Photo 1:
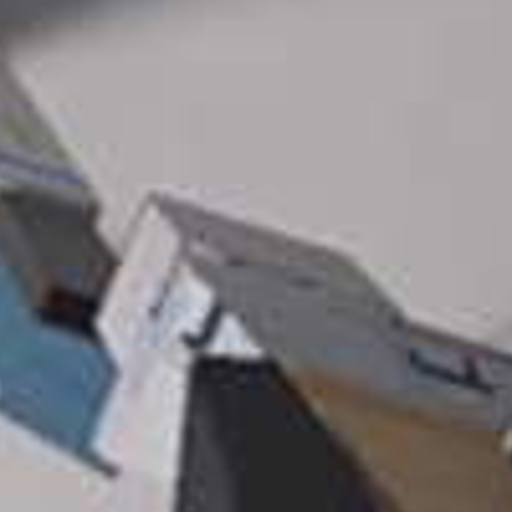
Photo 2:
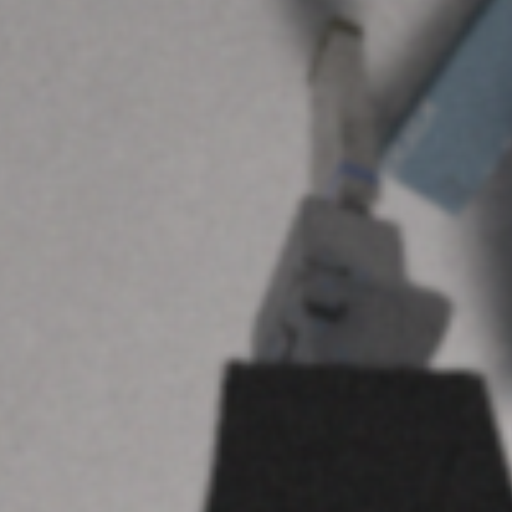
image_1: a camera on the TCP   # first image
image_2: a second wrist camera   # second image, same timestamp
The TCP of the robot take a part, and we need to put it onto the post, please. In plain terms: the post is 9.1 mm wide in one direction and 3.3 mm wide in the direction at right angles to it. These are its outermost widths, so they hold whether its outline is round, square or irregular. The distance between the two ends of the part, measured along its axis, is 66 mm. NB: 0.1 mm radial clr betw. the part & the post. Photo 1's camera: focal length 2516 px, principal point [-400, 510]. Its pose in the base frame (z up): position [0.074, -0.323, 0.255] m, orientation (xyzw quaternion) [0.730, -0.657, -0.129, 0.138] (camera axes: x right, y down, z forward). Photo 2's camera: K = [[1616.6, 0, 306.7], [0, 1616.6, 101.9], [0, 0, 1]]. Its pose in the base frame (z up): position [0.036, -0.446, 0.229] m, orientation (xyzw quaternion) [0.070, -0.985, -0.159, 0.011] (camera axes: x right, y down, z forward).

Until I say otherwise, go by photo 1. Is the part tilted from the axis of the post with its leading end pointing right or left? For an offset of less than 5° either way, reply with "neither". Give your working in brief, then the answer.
Leading end at [223, 292]
30 mm back along its center line: [326, 426]
If it were straight, that would be at [326, 426]
The difference has a component of 0.0 px right
At about 15.44 px/mm, that's 0.0 / 15.44 = 0.0 mm
Its rear end leans asin(0.0 / 30) = 0° that way
Final answer: neither
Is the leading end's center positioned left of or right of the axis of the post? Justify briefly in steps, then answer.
Leading end at [223, 292], post at [98, 324]
Gap along the axis ≈ 2.4 mm
Pushed straight on, it lands at [216, 283]
Its miss has a component of 115.0 px right
Scale that way ≈ 12.99 px/mm
Offset = 115.0 / 12.99 = 8.9 mm
Final answer: right
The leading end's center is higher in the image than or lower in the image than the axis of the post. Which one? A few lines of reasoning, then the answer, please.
Leading end at [223, 292], post at [98, 324]
Gap along the axis ≈ 2.4 mm
Pushed straight on, it lands at [216, 283]
Its miss has a component of 41.4 px up in the image
Scale that way ≈ 12.48 px/mm
Offset = 41.4 / 12.48 = 3.3 mm
Final answer: higher
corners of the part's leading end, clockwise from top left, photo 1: [147, 190], [357, 257], [297, 391], [91, 326]
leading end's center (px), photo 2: [326, 278]
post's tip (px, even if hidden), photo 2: [352, 343]
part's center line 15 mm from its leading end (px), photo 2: [328, 342]
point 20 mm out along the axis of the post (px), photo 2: [358, 436]
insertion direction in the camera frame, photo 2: [0.00, -0.31, 0.95]
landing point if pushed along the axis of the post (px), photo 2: [326, 268]
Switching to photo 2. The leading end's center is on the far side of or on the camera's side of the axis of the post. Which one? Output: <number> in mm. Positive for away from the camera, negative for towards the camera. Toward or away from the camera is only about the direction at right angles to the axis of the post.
-9.1
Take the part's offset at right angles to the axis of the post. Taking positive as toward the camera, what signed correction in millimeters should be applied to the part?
-9.1 mm
